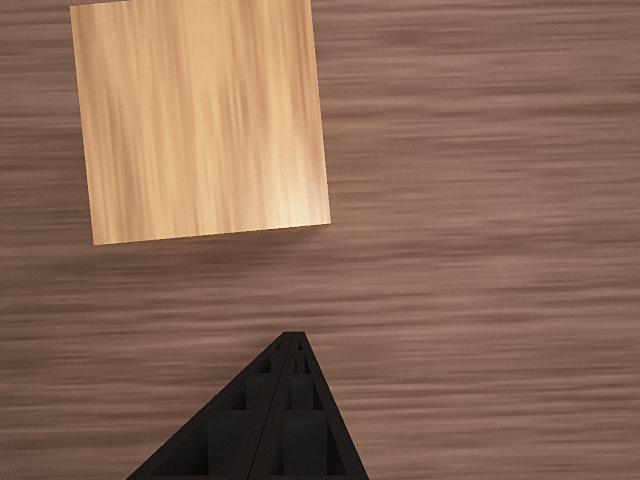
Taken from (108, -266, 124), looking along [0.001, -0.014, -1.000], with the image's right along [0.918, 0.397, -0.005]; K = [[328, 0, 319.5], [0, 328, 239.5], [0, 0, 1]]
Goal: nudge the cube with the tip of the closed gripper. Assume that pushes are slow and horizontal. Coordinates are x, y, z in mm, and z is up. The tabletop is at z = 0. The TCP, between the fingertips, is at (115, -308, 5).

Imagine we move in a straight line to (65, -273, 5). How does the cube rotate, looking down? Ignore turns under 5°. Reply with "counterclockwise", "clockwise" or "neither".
clockwise

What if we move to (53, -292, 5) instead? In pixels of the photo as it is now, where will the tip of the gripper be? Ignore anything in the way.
(154, 240)

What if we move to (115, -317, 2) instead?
(285, 366)
